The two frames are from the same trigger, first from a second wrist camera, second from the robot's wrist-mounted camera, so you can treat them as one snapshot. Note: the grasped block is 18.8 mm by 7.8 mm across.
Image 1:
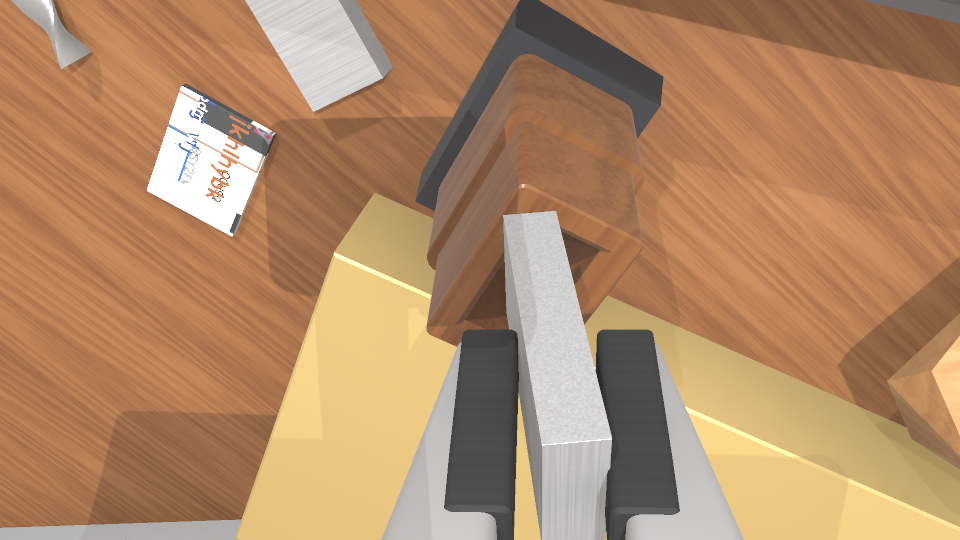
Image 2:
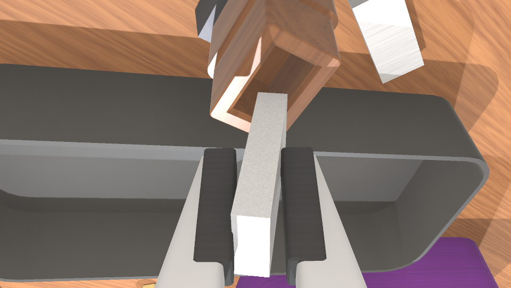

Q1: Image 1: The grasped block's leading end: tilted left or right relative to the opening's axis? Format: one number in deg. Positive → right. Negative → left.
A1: -8

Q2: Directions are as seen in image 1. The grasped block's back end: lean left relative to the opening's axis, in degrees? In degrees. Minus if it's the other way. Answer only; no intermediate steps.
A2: -8

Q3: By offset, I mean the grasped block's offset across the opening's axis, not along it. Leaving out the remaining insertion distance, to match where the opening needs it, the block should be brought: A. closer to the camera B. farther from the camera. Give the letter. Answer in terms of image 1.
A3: B

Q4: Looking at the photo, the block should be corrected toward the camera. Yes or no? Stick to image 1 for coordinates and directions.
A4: No

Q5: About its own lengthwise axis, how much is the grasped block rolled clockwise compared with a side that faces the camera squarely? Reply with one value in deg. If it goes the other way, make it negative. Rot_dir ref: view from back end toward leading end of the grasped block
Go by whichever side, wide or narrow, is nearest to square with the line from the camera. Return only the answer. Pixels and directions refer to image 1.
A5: 8

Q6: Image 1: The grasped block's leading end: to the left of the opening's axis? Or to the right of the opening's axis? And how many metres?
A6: 0.000 m

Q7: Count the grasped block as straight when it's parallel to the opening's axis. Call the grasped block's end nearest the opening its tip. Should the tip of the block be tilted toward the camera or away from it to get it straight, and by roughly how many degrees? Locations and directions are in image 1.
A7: Away from the camera, 4°

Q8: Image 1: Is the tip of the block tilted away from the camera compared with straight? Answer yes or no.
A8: no

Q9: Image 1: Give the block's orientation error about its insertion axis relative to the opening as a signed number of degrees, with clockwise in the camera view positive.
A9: -30°

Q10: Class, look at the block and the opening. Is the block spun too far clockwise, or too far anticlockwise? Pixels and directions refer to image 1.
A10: anticlockwise

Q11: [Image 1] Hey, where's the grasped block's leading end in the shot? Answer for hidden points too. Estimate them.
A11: (530, 263)

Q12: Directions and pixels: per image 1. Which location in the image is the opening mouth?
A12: (530, 290)

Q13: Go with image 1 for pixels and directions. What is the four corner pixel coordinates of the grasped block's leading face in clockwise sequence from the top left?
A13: (503, 214), (555, 210), (555, 307), (506, 311)

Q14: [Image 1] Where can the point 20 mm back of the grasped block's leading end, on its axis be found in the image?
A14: (547, 353)

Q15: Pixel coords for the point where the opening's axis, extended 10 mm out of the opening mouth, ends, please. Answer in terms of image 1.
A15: (529, 329)

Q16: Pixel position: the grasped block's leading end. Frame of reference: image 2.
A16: (272, 121)

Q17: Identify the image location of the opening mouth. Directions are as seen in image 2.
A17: (272, 90)

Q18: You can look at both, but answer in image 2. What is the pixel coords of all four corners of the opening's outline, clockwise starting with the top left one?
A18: (275, 48), (315, 68), (269, 127), (232, 110)

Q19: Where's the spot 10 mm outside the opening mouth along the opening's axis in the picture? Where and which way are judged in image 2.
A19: (273, 113)

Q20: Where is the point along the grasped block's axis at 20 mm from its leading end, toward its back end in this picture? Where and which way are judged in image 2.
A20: (264, 170)

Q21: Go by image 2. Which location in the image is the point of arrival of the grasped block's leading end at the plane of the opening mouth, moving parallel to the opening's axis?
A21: (271, 113)

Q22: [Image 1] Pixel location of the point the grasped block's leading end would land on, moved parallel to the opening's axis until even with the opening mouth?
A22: (530, 249)

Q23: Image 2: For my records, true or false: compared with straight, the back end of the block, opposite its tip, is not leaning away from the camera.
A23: True

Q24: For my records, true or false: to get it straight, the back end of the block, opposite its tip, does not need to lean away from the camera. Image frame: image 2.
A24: False

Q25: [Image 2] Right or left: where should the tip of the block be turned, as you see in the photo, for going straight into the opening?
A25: left
